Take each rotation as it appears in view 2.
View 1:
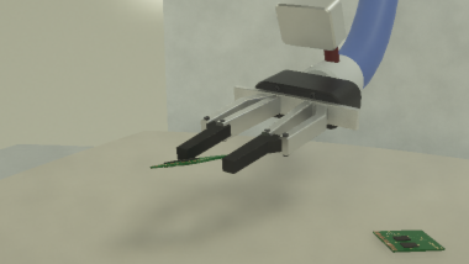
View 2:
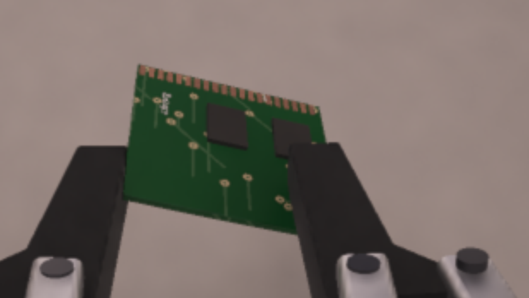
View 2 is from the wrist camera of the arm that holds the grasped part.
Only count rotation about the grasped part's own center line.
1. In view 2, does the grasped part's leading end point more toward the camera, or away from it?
away
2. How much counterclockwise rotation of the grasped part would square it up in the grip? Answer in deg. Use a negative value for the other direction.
17
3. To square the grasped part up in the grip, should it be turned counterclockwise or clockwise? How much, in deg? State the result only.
counterclockwise, 17 degrees
